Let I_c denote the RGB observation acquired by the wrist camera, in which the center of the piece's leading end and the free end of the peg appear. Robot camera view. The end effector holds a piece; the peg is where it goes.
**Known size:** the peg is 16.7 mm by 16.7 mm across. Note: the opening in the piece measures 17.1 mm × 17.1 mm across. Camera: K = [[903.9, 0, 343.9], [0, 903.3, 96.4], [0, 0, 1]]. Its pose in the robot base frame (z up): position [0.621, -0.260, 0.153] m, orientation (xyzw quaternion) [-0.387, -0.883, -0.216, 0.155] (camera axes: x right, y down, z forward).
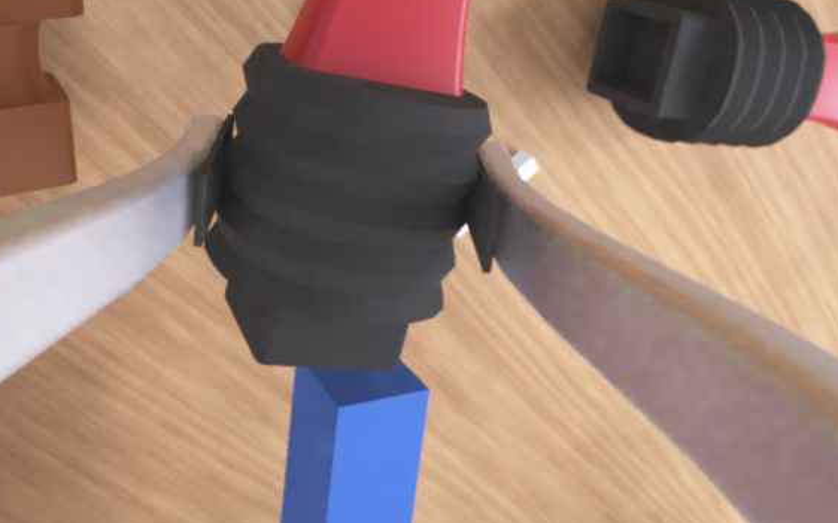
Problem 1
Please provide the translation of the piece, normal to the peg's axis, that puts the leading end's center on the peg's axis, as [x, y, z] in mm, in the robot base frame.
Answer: [-9.0, 10.6, -6.0]
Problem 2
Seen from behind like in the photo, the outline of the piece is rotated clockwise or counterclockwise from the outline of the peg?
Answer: clockwise
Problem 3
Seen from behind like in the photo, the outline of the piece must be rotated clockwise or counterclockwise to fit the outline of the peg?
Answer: counterclockwise
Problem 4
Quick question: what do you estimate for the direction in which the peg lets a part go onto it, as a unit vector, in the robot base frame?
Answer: [0.76, 0.65, 0.00]
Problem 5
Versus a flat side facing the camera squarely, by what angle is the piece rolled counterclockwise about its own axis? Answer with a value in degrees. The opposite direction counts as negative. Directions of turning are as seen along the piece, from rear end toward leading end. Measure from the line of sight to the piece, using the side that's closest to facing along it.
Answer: 24
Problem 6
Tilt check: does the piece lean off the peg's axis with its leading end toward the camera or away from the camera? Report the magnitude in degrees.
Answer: toward, 4 degrees
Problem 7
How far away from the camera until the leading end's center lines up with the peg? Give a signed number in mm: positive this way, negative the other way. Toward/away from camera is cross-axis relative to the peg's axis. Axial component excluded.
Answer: 12.0
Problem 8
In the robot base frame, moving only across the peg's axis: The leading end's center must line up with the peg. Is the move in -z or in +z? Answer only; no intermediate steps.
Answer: -z
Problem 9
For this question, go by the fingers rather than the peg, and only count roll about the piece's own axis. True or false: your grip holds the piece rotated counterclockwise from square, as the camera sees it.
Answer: True
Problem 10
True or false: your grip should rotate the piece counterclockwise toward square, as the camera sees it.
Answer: False
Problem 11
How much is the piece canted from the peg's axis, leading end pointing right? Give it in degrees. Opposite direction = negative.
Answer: -8
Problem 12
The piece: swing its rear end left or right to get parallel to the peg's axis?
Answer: left
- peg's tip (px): x=361, y=371
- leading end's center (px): x=307, y=331
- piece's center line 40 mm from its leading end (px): x=370, y=78
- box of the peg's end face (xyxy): [296, 339, 429, 407]
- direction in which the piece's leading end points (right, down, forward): [-0.24, 0.96, 0.17]
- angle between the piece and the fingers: 94 degrees
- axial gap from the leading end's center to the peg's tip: 12.8 mm
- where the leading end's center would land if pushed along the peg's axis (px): x=300, y=405
